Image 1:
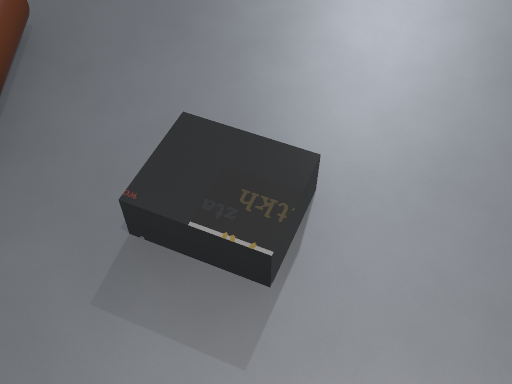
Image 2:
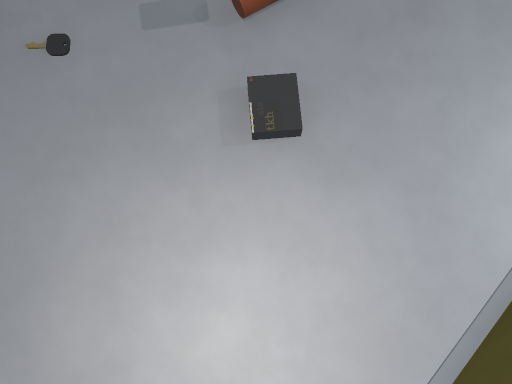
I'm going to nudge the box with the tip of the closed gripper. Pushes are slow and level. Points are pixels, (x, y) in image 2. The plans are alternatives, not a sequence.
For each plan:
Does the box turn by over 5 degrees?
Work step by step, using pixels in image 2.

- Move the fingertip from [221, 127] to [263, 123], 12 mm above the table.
Center of mass: [274, 106]
Looking along the push, its line passes 18 mm right of the center of mass.
Pushing on the right turns it counterclockwise.
Answer: Yes

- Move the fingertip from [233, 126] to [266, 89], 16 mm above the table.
Center of mass: [274, 106]
Looking along the push, its line passes 17 mm left of the center of mass.
Pushing on the left turns it clockwise.
Answer: Yes
